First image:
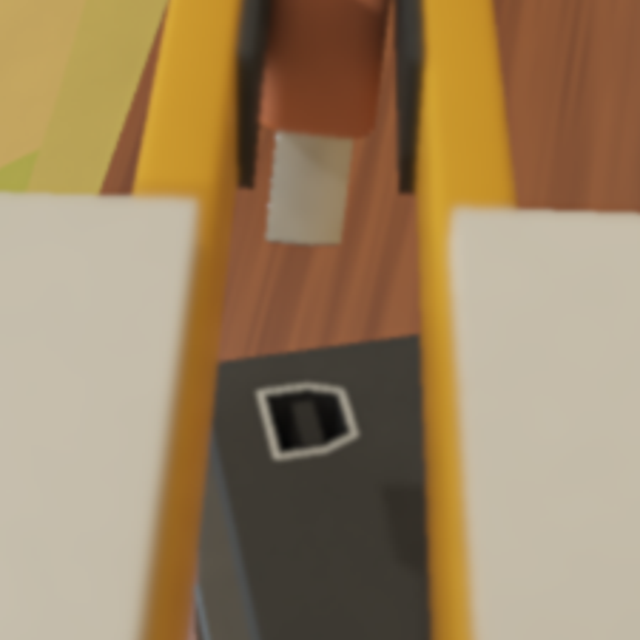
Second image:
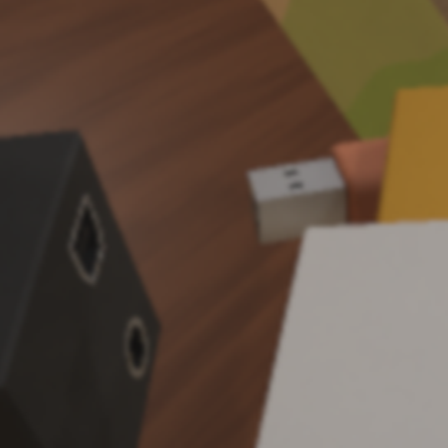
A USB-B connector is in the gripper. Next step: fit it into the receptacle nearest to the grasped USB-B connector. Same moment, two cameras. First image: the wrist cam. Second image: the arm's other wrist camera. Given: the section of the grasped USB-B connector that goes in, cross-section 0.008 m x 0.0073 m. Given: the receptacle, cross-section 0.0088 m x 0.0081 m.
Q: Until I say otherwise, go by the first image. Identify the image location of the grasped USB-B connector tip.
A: [303, 231]
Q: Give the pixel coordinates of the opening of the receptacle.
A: [308, 418]
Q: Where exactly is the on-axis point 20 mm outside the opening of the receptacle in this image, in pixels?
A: [312, 277]
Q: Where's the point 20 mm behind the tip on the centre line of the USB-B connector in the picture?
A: [325, 37]
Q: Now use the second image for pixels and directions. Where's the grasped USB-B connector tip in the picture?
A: [253, 210]
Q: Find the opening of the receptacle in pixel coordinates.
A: [87, 243]
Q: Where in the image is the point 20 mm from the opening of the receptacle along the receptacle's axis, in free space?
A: [229, 234]
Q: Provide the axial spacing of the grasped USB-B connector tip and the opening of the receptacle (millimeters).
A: 22.7 mm
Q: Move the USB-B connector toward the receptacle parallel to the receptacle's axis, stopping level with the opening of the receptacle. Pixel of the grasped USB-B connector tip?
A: [94, 221]
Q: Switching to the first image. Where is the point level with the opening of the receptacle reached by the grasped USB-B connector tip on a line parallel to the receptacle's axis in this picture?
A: [299, 391]
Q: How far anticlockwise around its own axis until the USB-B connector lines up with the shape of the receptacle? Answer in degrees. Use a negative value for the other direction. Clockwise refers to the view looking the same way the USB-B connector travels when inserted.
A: 13.7
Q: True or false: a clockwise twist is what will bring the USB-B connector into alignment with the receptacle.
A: False
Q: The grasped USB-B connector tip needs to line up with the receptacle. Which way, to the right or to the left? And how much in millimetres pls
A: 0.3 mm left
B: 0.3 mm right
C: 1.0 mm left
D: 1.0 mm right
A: D
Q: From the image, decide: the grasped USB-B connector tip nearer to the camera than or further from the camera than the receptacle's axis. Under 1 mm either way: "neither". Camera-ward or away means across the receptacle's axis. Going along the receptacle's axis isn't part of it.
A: Further
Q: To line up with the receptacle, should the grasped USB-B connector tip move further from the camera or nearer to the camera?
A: Nearer
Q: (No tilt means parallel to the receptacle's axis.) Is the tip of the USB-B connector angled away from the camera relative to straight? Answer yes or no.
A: no
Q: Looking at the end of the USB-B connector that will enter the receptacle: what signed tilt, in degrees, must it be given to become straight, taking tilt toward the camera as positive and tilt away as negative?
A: -18.8°
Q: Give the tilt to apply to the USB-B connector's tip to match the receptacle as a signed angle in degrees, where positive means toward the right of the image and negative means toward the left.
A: +4.6°
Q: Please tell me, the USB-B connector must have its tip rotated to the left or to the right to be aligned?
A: To the right.
